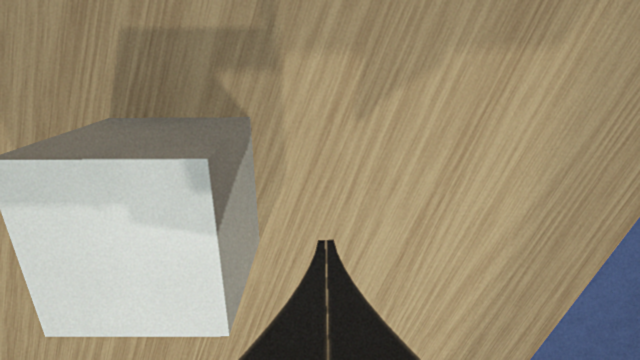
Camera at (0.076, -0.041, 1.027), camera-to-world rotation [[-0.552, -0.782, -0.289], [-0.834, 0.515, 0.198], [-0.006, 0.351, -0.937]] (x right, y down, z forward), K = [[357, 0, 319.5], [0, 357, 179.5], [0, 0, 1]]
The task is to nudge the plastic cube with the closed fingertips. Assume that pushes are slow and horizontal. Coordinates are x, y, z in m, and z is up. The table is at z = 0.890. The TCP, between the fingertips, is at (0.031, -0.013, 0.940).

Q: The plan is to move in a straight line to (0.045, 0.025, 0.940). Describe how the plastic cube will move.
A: It slides, and turns clockwise by about 10° (seen from above).

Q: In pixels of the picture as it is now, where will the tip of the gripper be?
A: (188, 274)

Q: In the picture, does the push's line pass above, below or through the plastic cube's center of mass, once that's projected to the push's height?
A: Below it

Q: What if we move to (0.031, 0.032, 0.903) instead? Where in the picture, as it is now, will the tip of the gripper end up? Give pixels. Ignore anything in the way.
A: (230, 252)

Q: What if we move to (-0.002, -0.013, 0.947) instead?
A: (389, 344)

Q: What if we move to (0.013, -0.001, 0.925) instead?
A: (323, 279)

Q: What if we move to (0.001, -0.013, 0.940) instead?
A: (380, 319)
